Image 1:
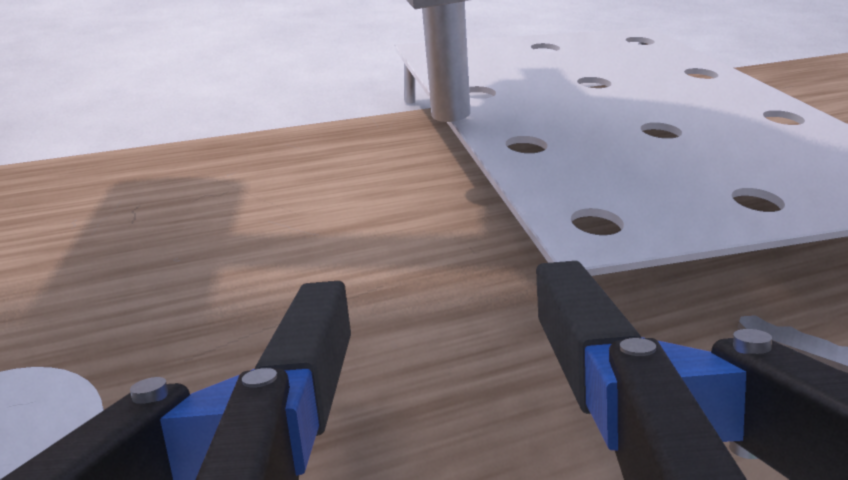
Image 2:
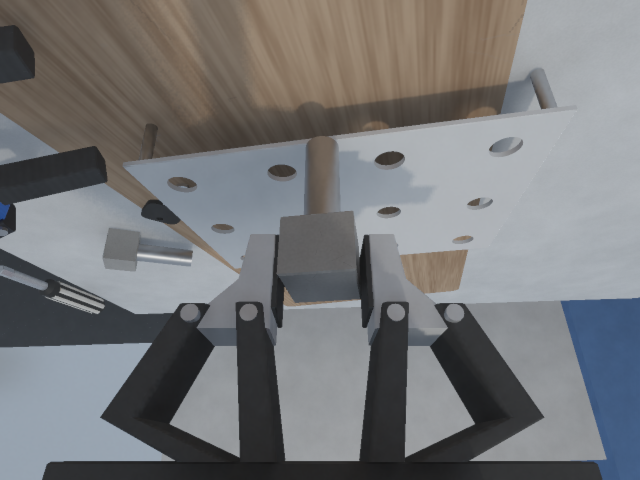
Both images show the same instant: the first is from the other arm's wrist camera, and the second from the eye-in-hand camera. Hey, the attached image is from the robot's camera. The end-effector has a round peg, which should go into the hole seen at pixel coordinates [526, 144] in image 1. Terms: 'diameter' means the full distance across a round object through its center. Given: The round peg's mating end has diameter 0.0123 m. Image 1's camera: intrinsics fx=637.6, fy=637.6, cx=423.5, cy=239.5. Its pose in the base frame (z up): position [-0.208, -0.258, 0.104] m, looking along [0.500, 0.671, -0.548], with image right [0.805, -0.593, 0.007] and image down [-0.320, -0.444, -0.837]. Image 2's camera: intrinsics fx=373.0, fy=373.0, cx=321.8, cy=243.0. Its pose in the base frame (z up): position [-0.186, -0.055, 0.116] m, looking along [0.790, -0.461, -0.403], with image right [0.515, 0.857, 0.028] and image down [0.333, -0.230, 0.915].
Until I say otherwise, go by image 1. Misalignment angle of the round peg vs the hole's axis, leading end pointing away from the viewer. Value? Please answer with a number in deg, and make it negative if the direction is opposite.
+2.8

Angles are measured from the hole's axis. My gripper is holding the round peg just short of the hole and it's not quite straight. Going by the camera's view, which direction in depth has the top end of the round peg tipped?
Toward the camera

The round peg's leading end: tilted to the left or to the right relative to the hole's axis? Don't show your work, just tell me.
right

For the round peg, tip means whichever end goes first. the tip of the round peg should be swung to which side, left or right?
left

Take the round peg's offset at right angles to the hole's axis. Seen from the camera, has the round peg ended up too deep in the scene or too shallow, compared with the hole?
Too deep
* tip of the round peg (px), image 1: (451, 113)
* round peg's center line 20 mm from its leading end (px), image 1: (446, 50)
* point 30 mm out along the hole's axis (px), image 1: (536, 43)
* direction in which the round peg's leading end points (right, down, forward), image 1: [0.09, 0.81, 0.58]
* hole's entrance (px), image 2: (282, 173)
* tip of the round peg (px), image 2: (322, 148)
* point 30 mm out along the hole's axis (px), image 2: (280, 237)
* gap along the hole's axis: 4 mm
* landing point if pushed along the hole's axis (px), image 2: (321, 140)
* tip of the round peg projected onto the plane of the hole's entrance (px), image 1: (450, 124)

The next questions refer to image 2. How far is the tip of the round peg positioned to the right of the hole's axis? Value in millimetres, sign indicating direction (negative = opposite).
+16
